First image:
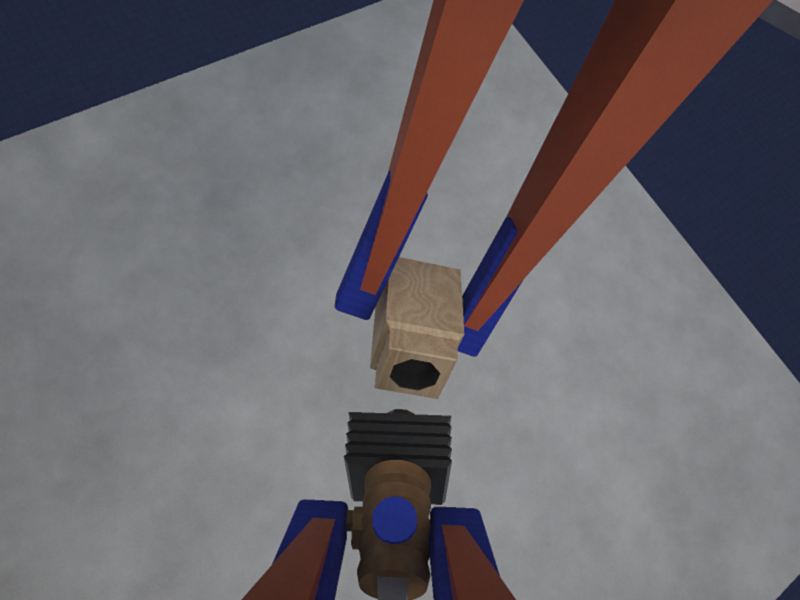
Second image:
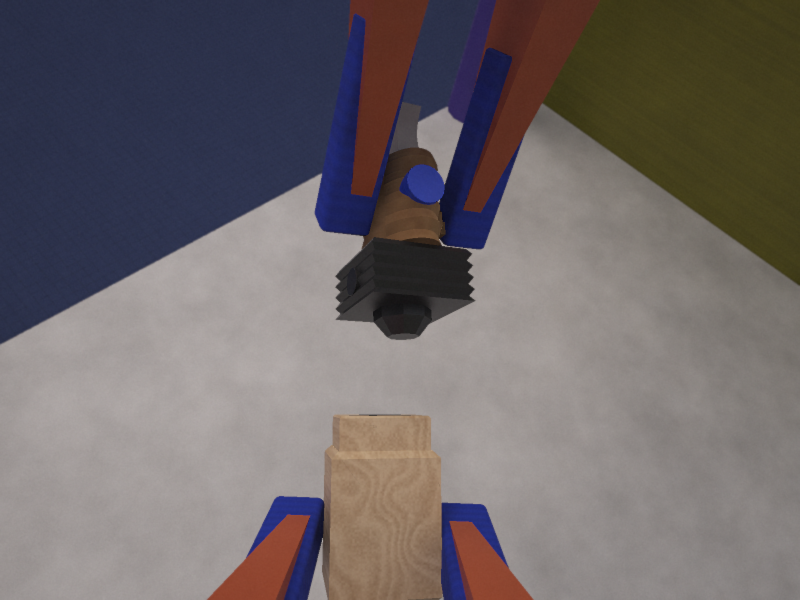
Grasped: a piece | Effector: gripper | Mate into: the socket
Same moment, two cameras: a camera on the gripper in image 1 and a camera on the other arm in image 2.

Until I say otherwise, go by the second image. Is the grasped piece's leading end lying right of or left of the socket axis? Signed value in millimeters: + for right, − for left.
5.0
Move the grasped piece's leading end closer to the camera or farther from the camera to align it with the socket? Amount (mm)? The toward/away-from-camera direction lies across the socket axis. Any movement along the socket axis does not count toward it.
farther, 3.6 mm
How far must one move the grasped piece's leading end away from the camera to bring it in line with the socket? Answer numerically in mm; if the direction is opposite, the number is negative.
3.6
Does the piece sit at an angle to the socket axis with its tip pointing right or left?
right
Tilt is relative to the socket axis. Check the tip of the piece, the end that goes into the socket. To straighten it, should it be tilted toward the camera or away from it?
Away from it
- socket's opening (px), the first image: [414, 375]
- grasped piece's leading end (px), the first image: [400, 415]
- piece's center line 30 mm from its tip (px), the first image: [394, 550]
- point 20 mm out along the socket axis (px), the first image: [413, 443]
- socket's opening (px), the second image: [379, 415]
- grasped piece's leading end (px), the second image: [403, 336]
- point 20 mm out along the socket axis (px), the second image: [379, 319]
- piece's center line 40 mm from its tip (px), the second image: [396, 162]
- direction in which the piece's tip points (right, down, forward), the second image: [0.03, 0.96, -0.27]
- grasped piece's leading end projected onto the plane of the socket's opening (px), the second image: [403, 415]
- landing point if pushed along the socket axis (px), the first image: [402, 362]
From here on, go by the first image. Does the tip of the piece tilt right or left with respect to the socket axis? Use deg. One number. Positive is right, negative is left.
0.4
